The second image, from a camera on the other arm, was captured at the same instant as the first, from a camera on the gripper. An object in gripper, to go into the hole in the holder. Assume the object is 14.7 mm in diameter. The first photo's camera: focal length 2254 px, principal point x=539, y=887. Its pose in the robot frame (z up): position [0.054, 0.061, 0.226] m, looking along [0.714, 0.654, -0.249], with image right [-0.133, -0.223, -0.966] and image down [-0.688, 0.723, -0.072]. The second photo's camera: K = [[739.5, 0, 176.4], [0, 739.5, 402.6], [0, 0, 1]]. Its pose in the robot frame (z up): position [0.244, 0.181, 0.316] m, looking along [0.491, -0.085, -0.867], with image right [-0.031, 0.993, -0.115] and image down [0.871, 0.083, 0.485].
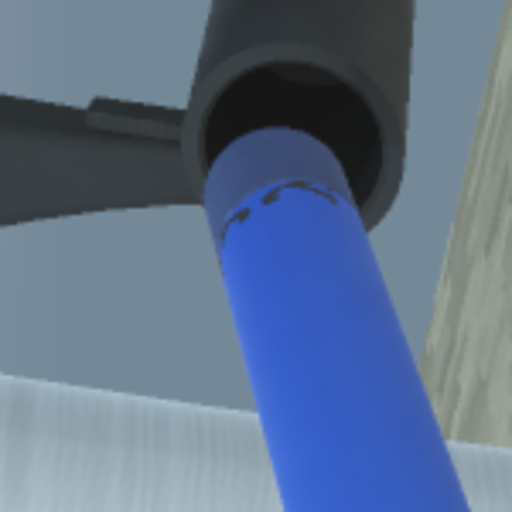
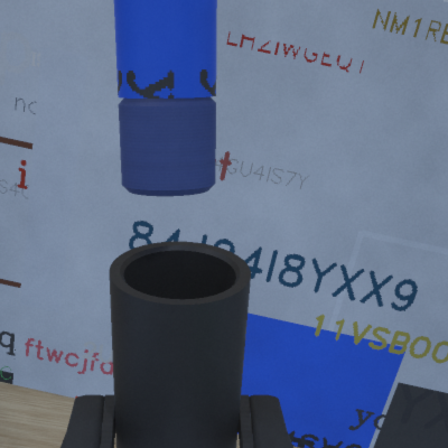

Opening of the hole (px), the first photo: x=293, y=153
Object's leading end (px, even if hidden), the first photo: x=274, y=193
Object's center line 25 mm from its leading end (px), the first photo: x=310, y=306
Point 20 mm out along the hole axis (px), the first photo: x=280, y=238
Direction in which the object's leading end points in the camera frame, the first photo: [-0.22, -0.65, 0.73]
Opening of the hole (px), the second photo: x=180, y=270
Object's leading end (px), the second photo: x=168, y=189
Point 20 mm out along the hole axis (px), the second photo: x=182, y=152
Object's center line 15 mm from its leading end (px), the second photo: x=166, y=86
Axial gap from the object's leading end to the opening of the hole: 14.4 mm
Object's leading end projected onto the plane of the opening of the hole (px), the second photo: x=167, y=273
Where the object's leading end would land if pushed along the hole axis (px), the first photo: x=284, y=133
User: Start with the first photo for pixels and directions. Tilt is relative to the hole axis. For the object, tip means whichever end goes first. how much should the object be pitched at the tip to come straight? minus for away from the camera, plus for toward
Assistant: +3°
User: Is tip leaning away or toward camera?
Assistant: away
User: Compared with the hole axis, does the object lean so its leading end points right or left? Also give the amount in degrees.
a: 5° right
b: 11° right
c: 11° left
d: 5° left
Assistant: c
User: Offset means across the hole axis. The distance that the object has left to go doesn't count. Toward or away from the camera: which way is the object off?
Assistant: Toward the camera
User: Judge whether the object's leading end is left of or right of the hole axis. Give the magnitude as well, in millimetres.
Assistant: Left, 1.3 mm
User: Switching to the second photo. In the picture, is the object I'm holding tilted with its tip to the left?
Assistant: No
